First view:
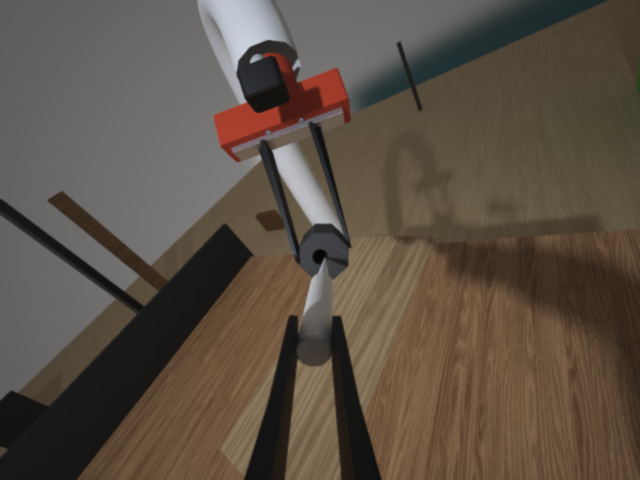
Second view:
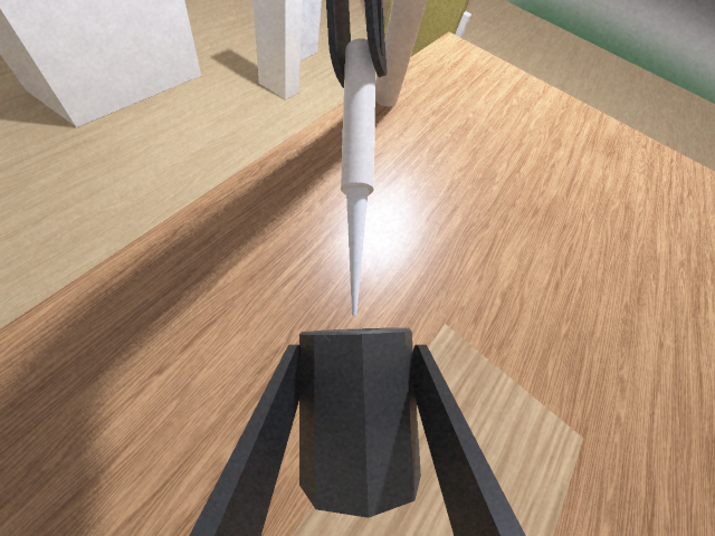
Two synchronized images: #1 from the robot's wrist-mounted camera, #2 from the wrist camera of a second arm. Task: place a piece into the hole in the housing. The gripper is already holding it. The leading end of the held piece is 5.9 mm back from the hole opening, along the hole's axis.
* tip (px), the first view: [325, 259]
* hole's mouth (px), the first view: [320, 256]
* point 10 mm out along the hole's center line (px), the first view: [320, 260]
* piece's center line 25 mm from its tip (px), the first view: [323, 268]
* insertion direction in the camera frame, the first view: [0.01, -0.20, 0.98]
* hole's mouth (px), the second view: [364, 329]
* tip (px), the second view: [354, 315]
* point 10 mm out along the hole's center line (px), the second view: [363, 304]
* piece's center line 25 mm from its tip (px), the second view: [355, 256]
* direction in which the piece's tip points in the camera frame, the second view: [-0.02, 0.98, -0.18]
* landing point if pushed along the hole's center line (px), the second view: [354, 329]
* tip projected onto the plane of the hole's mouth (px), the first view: [325, 257]

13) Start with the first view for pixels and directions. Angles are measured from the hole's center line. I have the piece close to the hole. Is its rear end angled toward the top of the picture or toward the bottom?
Bottom

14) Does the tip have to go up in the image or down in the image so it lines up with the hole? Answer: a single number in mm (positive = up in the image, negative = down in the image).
0.5

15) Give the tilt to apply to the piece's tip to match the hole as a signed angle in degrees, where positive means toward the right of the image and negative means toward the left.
-3°

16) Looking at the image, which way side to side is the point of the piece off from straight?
Right
